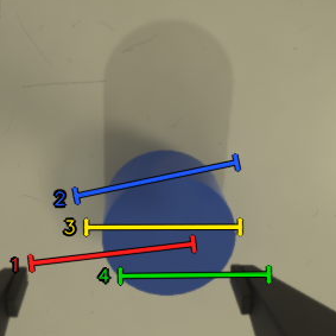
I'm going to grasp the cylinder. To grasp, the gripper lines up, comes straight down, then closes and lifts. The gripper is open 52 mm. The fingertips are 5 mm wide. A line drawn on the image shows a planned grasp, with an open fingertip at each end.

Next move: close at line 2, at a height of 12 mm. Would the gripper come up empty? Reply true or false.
true
